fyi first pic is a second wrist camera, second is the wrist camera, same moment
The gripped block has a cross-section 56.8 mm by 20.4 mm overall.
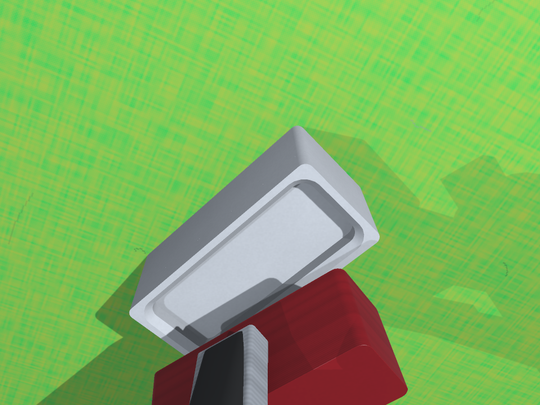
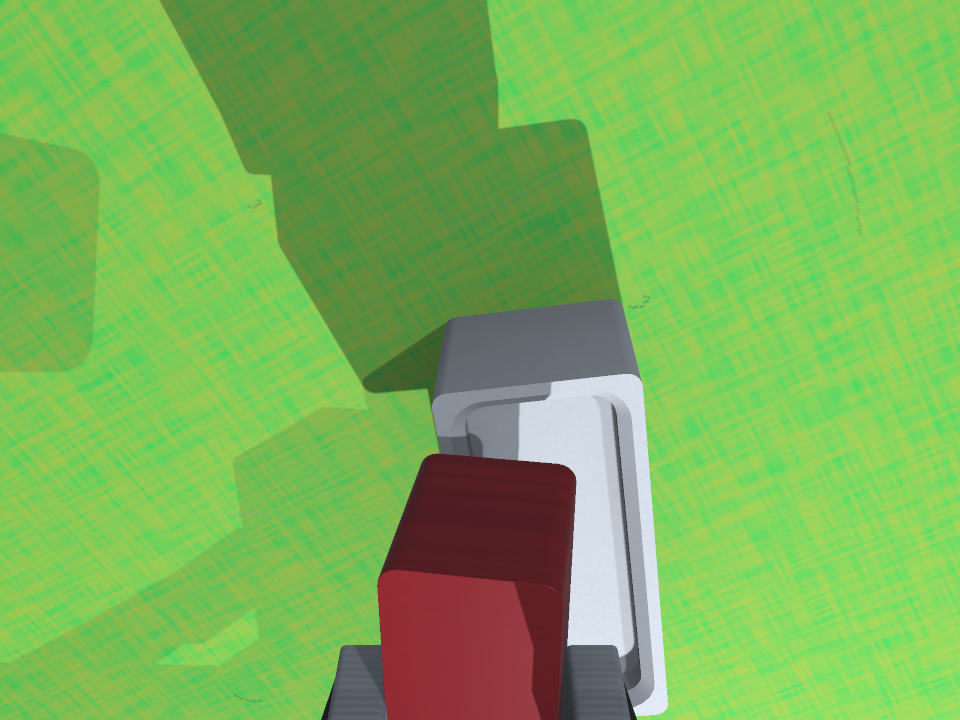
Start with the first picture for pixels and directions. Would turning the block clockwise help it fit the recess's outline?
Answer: No.
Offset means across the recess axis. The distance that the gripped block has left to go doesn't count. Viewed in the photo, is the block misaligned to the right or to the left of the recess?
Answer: Right
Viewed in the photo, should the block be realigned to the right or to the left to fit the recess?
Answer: Left
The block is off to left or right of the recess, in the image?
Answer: Right
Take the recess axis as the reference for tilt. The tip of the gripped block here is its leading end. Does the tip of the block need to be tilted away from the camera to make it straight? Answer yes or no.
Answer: yes
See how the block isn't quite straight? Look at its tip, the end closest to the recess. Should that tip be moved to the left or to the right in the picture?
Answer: Right
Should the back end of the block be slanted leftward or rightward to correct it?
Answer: It should be slanted leftward.
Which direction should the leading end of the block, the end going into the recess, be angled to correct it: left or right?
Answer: right
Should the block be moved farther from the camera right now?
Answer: No
